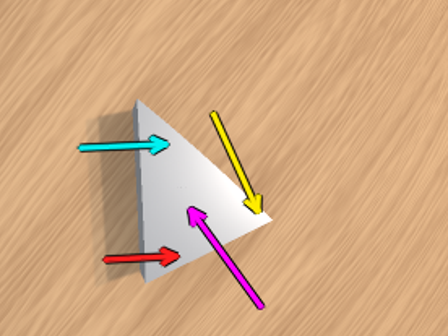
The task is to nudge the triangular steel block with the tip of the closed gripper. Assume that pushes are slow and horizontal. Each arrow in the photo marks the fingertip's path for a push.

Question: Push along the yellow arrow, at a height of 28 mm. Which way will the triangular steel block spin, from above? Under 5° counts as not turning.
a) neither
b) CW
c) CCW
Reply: b
